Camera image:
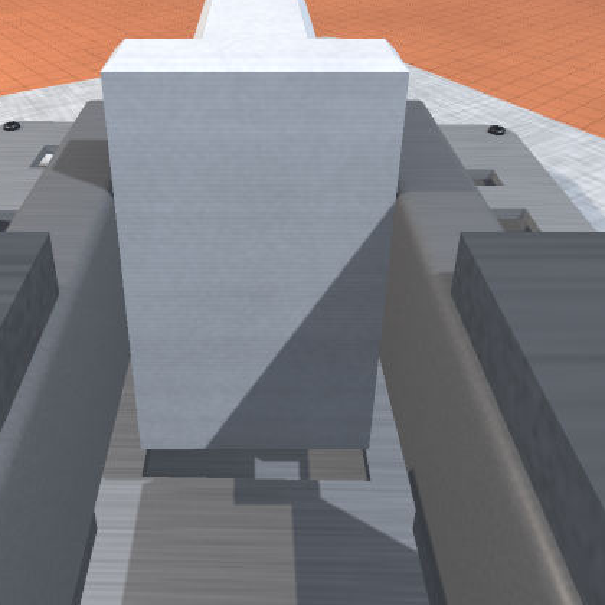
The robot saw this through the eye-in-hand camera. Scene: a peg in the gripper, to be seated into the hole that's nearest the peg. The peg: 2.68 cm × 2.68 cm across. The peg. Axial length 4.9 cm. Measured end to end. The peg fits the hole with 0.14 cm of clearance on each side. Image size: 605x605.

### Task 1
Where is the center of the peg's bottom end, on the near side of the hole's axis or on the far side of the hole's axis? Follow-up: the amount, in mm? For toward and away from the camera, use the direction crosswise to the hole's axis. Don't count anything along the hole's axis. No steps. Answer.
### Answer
Near side, 5 mm
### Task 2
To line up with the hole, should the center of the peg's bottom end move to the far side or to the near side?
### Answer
Far side
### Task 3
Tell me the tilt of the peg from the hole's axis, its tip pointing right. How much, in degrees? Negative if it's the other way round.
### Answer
0
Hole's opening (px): (257, 390)
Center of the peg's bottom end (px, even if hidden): (254, 371)
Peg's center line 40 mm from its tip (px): (254, 99)
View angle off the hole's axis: 44°
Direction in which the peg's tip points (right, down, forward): [0.00, 0.90, 0.43]
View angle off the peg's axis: 45°
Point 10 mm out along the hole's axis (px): (257, 338)
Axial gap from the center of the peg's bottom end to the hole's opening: 9 mm
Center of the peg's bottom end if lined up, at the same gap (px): (257, 345)
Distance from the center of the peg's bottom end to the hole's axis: 5 mm
